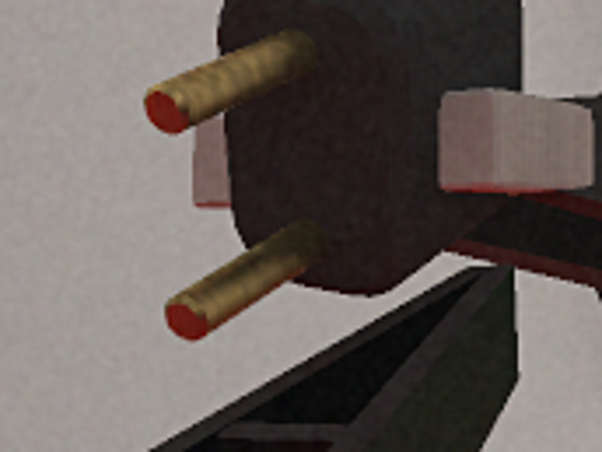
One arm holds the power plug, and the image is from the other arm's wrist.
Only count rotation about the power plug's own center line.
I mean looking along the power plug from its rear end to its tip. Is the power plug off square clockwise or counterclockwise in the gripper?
Counterclockwise
